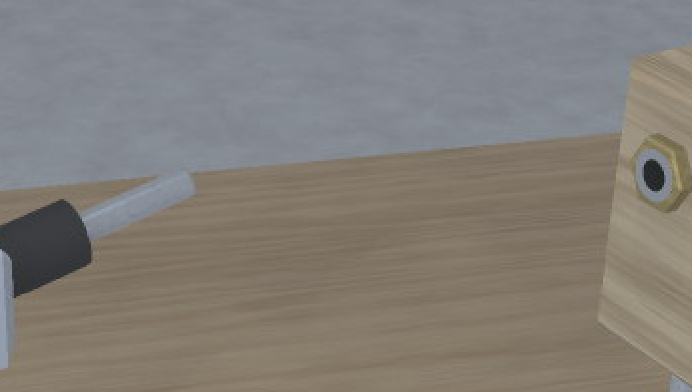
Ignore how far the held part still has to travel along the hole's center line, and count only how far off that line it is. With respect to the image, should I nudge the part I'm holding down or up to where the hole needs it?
down

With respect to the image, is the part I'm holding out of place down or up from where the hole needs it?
up

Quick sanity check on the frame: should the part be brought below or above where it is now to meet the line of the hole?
Below

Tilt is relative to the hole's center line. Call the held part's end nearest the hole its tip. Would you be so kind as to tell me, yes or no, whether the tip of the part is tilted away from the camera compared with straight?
No

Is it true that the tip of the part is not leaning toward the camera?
No

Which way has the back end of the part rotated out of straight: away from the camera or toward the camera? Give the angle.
Away from the camera, 3°

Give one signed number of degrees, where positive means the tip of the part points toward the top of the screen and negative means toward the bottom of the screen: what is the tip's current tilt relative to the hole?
10

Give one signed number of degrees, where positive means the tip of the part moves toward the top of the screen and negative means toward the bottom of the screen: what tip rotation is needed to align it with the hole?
-10

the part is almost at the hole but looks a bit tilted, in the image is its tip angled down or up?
its tip is angled up.

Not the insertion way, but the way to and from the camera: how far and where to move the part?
28.3 mm closer to the camera

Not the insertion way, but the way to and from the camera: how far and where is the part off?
28.3 mm too far from the camera

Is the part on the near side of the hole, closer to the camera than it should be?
No
